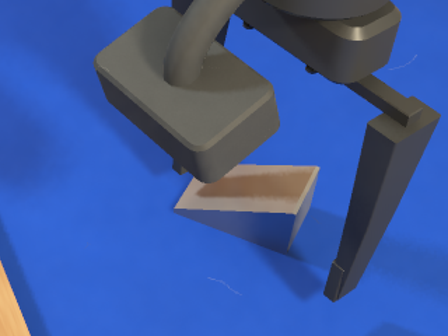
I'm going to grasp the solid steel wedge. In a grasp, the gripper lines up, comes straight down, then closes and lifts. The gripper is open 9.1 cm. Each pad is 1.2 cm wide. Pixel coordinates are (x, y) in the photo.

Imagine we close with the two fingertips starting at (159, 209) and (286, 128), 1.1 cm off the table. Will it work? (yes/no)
no
